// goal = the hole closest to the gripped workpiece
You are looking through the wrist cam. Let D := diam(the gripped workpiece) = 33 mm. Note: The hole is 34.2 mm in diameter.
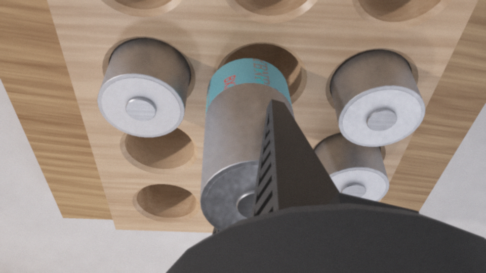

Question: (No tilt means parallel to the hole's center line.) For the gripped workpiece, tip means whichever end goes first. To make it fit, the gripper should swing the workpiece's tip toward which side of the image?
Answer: Right

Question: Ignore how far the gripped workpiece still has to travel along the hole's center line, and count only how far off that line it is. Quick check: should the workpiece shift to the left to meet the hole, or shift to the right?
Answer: It should shift to the right.

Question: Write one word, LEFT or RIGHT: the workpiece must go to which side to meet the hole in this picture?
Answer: RIGHT

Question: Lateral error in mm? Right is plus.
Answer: -5.7 mm

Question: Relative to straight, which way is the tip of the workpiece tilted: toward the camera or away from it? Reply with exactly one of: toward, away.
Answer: away
